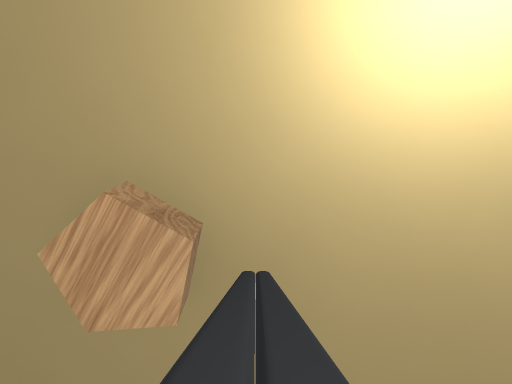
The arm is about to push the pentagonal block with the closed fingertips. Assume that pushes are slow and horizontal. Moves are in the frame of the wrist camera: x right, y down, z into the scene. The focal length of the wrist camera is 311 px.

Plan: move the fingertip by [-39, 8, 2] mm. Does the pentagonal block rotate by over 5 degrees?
Yes.
